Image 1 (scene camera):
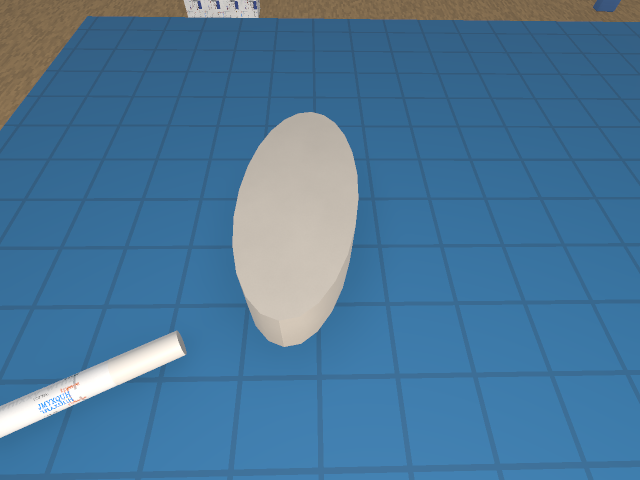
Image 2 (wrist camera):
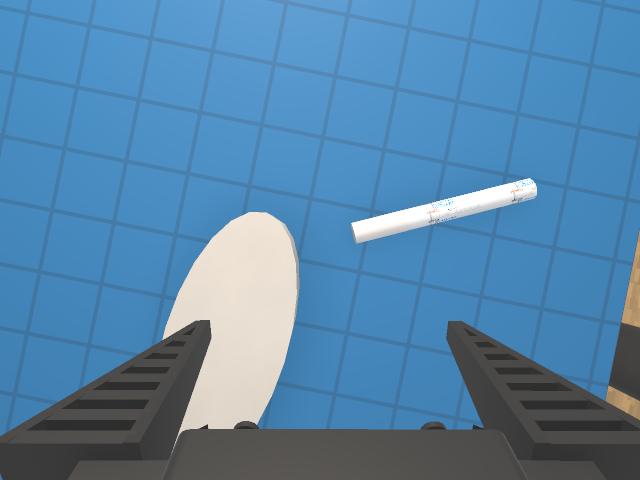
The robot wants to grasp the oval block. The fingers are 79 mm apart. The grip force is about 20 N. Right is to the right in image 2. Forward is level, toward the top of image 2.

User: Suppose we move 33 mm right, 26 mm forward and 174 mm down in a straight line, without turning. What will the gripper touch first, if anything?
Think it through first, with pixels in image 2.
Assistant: Path of the gripper's tip: [329, 329] to [366, 245]
Height above the table: 187 mm to 13 mm
After 151 mm, a finger hits the oval block at [295, 260].
Answer: The oval block
